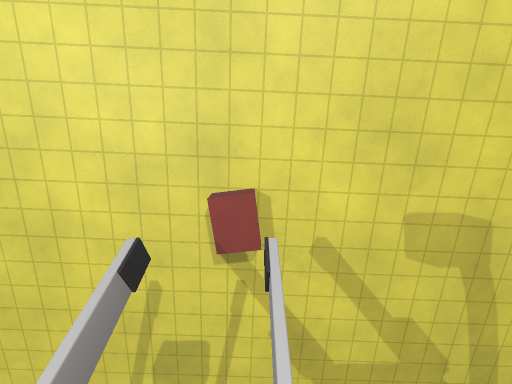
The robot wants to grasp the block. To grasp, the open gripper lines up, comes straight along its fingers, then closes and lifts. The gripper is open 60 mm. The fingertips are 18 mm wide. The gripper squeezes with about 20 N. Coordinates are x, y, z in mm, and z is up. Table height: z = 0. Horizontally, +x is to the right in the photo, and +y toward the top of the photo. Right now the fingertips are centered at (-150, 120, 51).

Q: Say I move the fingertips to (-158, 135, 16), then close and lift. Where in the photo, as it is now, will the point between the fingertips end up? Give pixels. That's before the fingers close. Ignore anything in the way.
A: (204, 201)

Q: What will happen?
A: A finger hits the block on the way in.

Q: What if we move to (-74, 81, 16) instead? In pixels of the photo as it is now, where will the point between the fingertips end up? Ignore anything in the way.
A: (325, 273)

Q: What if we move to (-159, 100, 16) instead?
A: (207, 249)
